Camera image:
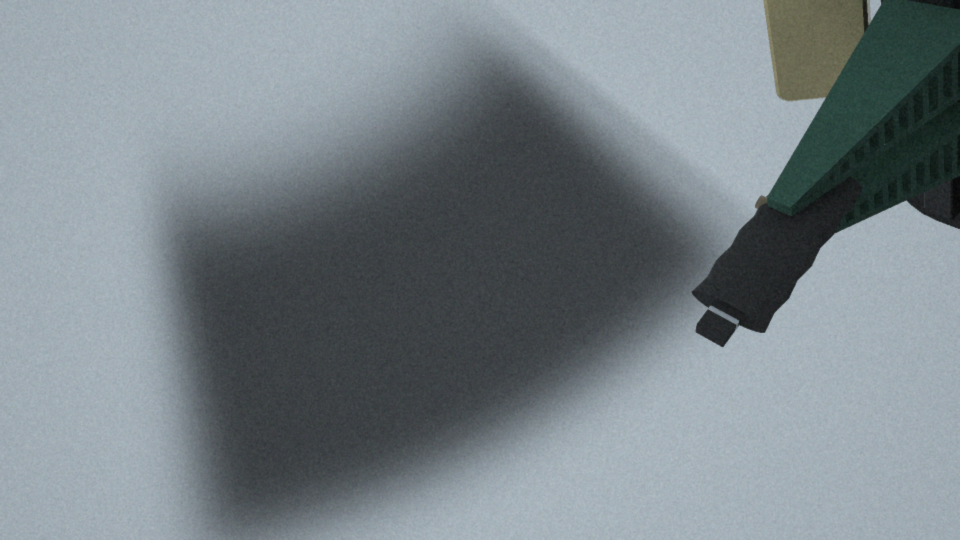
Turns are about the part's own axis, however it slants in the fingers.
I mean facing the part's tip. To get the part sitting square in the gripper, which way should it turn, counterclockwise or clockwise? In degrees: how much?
counterclockwise, 18°
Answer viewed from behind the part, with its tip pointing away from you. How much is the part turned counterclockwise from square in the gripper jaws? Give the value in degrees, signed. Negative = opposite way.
18
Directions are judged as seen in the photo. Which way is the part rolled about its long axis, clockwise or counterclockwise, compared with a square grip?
clockwise
